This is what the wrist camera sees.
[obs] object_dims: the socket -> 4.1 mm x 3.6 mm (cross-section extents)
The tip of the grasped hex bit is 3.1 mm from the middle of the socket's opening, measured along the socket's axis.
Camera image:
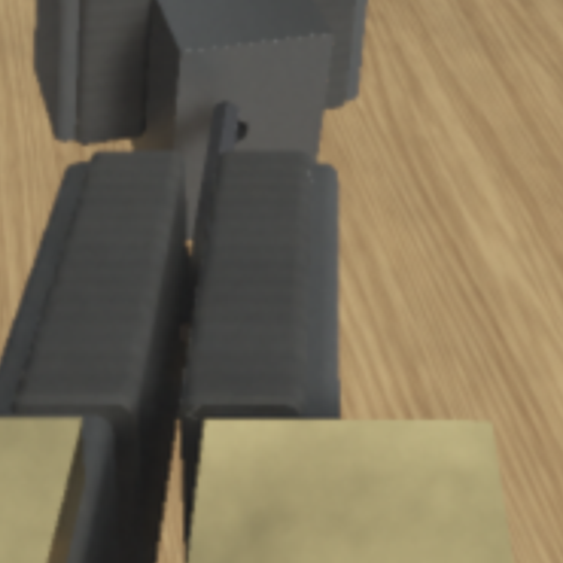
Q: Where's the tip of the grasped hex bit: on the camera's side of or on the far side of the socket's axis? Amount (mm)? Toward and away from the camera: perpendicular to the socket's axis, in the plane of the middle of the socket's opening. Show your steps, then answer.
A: Tip at (226, 111), socket at (234, 132)
Gap along the axis ≈ 3.1 mm
Pushed straight in, it lands at (219, 97)
Its miss has a component of 38.2 px towards the camera
Scale that way ≈ 5.84 px/mm
Offset = 38.2 / 5.84 = 6.5 mm
Answer: 6.5 mm to the camera's side
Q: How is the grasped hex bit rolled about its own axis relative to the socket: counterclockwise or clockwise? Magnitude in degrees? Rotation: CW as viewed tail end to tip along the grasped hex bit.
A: Can't tell exactly from this view: somewhere between 18 deg clockwise and 16 deg counterclockwise. A closer look or another angle would help.
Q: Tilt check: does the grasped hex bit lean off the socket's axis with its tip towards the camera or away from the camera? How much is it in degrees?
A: 13 deg away
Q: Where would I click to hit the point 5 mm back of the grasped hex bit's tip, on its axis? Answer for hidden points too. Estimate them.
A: (222, 133)
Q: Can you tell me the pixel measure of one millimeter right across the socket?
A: 7.6
